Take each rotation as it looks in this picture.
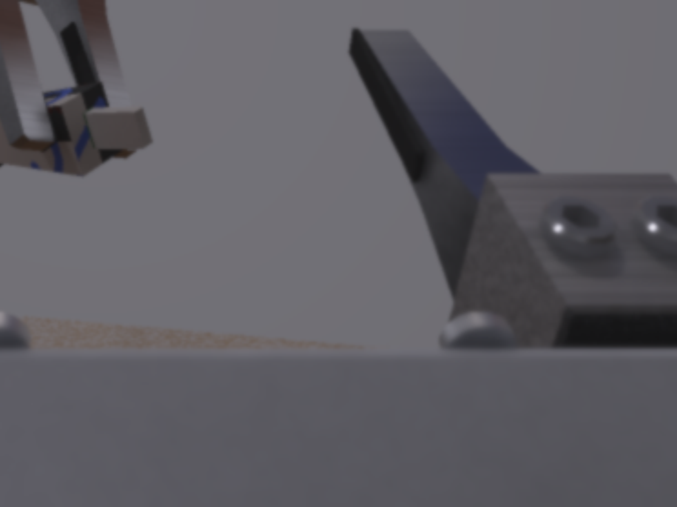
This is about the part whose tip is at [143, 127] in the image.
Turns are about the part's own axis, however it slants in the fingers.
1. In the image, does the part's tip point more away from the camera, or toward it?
toward
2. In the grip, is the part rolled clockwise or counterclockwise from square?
counterclockwise
